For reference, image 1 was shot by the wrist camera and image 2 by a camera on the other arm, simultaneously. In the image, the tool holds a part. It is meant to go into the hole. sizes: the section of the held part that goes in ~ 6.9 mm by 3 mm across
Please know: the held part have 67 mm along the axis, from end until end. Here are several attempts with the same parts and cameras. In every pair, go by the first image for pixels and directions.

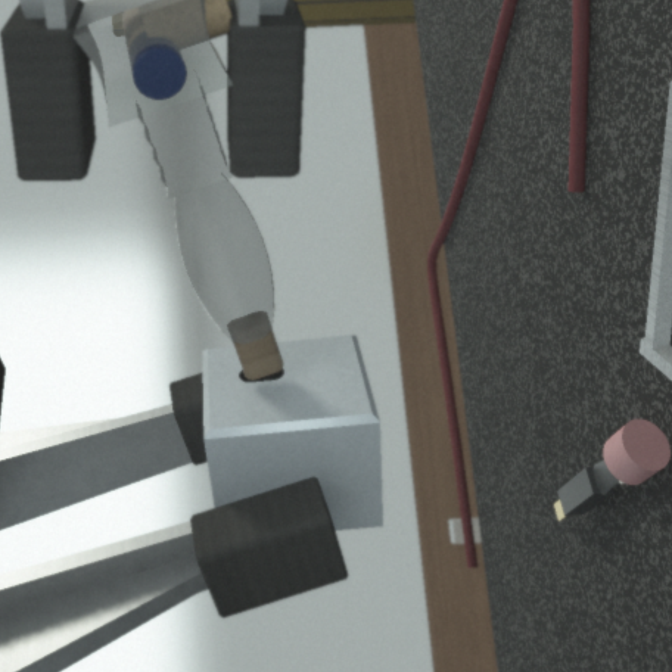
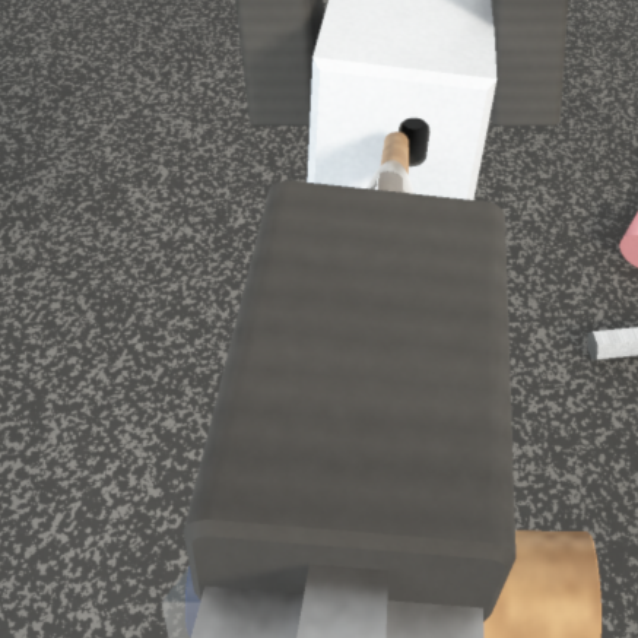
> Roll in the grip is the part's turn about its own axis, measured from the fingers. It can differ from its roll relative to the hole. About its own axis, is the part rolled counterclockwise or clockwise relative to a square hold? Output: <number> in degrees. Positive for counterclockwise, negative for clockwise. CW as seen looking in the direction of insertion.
+7.2
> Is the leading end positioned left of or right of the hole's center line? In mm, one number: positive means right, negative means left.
+1
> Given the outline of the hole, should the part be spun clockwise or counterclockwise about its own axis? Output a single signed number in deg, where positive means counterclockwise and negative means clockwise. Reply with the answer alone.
-7.1
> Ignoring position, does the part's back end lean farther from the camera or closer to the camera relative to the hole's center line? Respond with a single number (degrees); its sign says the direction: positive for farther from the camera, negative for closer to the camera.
-0.5
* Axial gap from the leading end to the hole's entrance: 2 mm

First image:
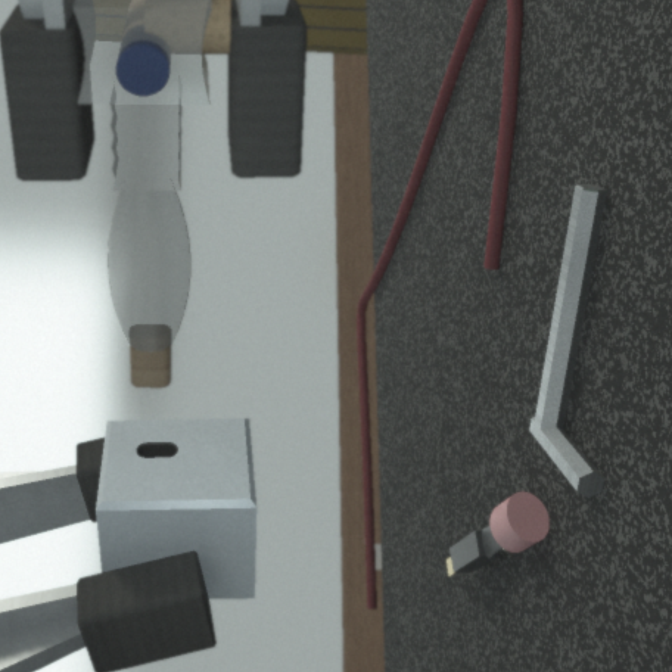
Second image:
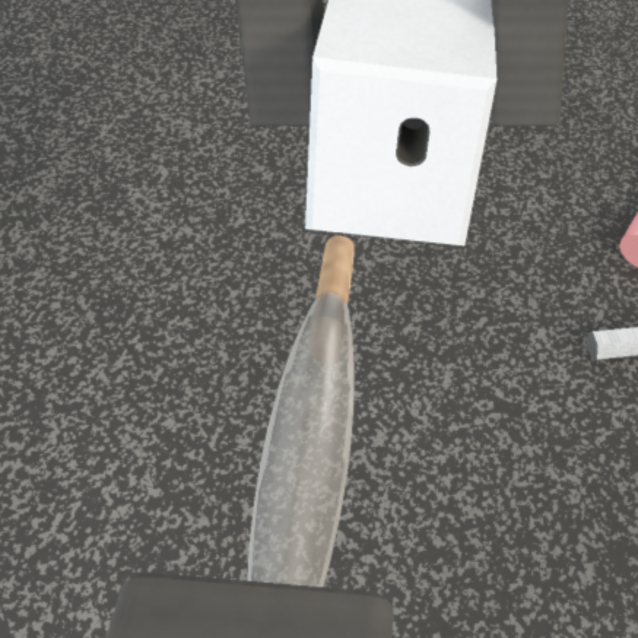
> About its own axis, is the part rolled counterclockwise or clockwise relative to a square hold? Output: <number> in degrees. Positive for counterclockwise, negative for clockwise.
0.0
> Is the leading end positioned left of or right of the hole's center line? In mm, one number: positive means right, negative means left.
-1
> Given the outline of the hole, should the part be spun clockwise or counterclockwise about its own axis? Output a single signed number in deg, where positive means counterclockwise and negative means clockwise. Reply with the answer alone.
0.0
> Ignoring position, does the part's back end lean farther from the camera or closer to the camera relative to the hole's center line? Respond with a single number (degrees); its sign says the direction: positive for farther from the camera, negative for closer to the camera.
-0.2
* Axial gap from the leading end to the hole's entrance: 22 mm

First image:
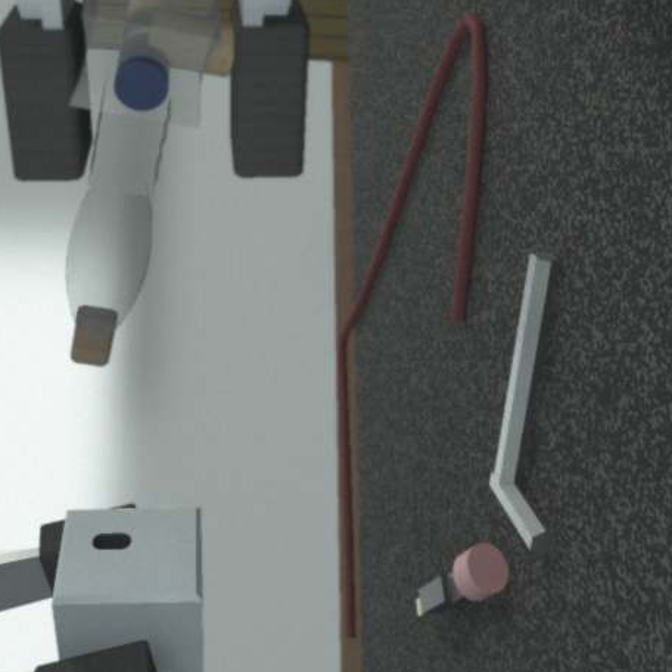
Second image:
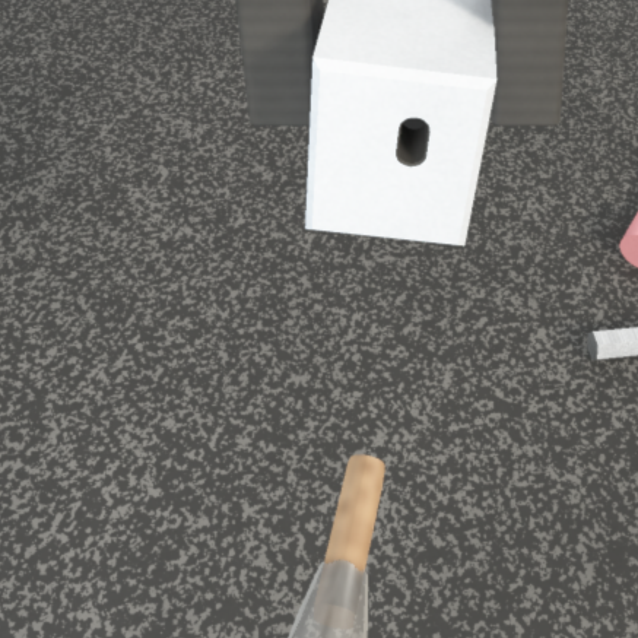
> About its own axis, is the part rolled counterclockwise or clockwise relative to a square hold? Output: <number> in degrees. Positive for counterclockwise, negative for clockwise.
-0.7
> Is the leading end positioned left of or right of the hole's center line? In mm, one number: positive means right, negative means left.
-1
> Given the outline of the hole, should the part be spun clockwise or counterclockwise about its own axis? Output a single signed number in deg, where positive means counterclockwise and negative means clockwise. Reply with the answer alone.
0.0
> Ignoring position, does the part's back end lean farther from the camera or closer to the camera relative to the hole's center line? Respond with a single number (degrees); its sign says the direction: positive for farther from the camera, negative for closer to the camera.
-8.6
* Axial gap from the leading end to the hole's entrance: 47 mm

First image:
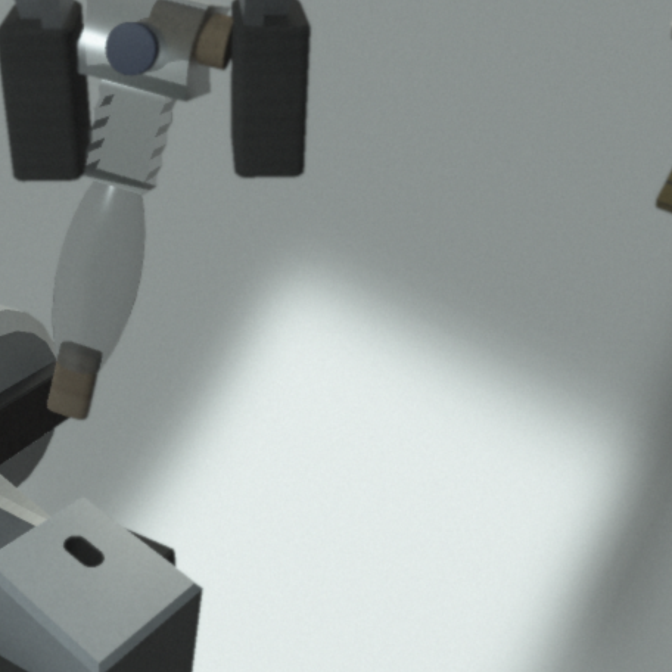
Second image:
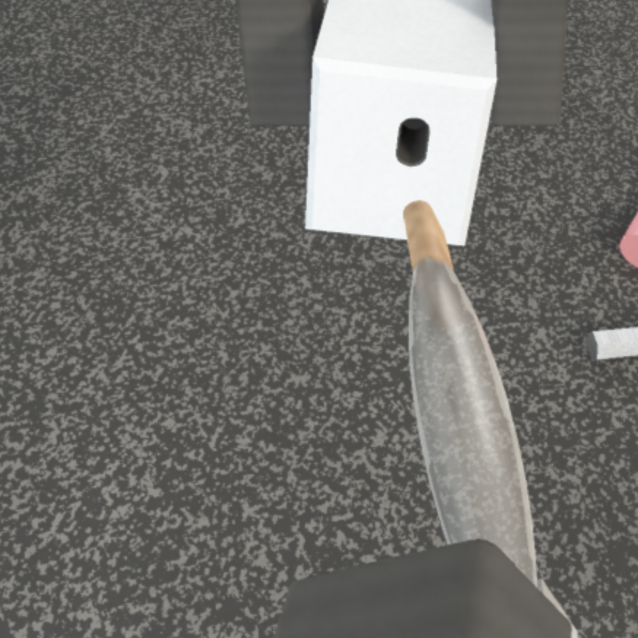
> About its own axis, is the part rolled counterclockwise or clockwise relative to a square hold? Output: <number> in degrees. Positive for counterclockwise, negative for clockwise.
-13.3
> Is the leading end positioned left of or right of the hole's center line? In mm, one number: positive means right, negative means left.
-4
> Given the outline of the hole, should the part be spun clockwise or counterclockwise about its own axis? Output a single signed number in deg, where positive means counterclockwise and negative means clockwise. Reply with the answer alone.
-26.7
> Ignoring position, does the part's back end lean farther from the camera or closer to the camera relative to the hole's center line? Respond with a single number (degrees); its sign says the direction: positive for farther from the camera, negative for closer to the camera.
+6.8
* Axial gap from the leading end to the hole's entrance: 22 mm

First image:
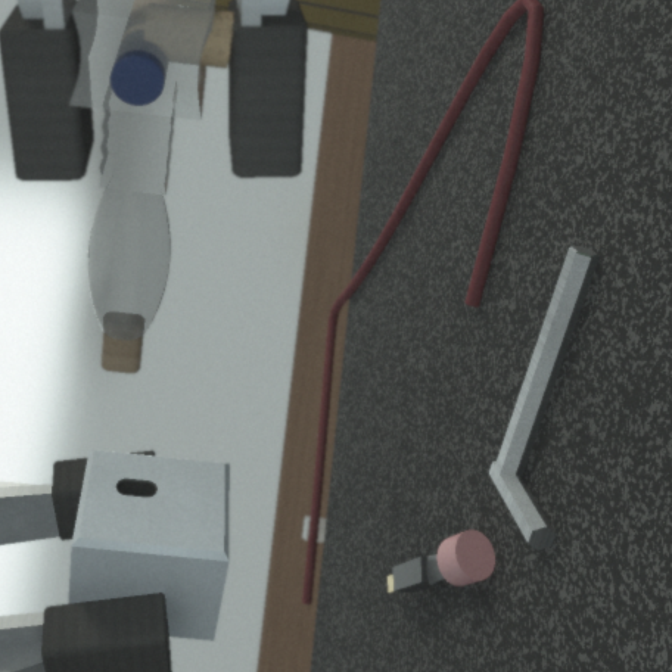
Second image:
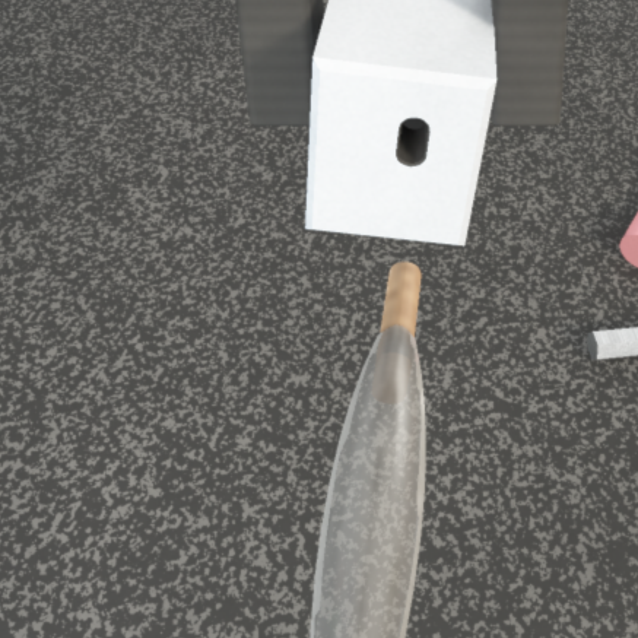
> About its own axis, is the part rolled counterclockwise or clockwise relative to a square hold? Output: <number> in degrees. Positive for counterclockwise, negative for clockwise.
-3.4
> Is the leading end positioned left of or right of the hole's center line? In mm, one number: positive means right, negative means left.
-5
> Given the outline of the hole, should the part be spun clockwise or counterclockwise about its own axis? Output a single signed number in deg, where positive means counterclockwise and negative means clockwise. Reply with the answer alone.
+0.9
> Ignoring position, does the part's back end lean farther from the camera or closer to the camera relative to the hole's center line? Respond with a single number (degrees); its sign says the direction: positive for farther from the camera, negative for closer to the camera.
-2.1
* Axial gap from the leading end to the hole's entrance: 30 mm
